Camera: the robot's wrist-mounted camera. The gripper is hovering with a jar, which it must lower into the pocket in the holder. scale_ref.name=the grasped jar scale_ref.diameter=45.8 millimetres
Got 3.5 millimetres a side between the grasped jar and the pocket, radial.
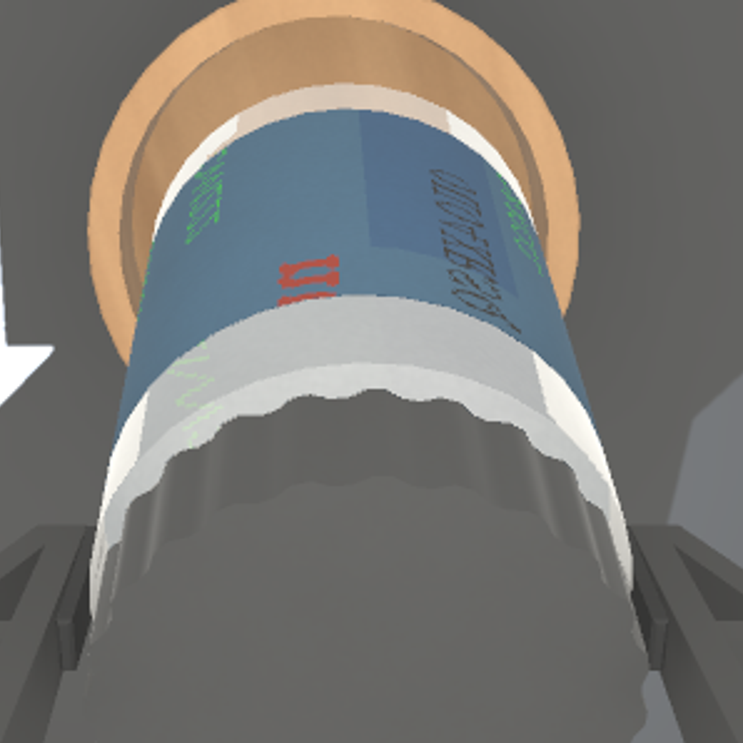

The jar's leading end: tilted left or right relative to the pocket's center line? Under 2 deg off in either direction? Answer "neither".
neither
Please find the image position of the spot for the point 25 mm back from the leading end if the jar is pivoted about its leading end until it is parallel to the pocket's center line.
(348, 307)
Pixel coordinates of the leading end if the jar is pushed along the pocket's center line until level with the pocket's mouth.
(342, 261)
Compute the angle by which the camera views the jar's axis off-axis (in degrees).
25
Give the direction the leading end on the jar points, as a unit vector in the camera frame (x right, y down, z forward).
[-0.01, -0.60, 0.80]
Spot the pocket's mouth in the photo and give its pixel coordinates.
(334, 245)
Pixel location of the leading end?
(343, 269)
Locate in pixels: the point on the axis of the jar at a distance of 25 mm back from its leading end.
(348, 371)
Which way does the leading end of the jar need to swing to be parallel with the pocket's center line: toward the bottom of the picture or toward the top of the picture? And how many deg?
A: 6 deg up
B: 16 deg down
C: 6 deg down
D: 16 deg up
B
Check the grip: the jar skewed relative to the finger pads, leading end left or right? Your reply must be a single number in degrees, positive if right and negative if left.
-1
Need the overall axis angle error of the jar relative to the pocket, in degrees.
16
